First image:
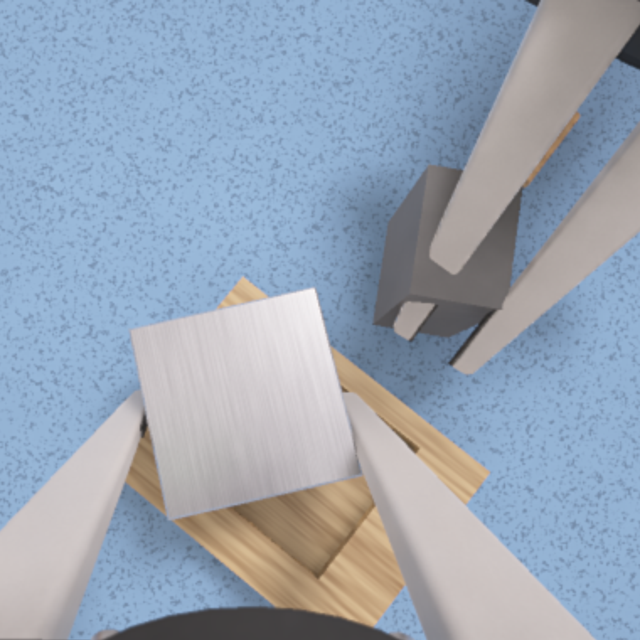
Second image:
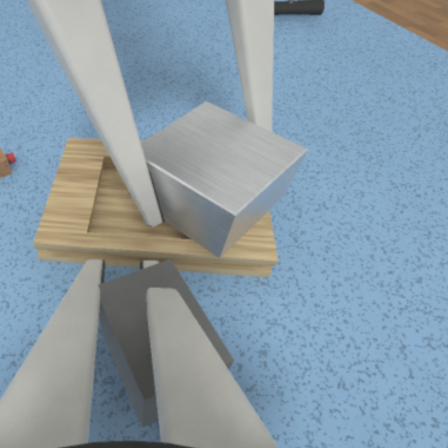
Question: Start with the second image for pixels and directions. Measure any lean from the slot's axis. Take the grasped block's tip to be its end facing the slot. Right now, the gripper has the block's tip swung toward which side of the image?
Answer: Left

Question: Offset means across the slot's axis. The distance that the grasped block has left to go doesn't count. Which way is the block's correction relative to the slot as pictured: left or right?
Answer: Left

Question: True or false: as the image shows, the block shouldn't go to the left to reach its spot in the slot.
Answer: False

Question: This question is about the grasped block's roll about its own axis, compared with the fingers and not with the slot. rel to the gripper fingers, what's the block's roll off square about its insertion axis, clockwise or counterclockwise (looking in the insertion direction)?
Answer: counterclockwise
